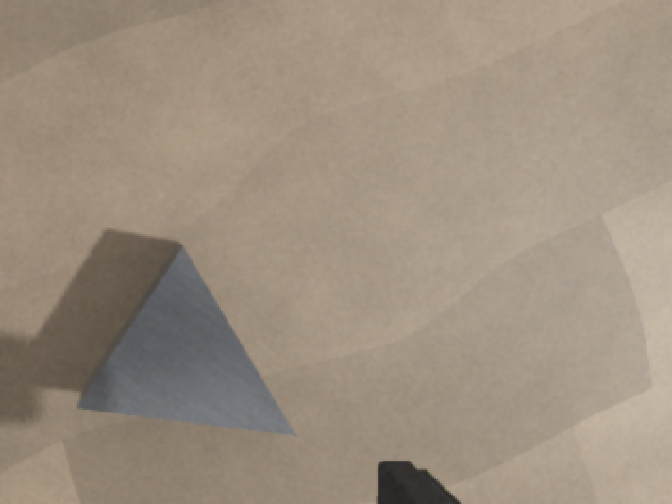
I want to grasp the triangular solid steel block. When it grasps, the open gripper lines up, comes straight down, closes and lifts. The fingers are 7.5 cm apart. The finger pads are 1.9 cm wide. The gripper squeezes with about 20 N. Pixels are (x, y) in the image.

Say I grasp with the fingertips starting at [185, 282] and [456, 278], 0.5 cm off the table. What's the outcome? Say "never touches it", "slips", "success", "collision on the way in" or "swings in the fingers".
collision on the way in
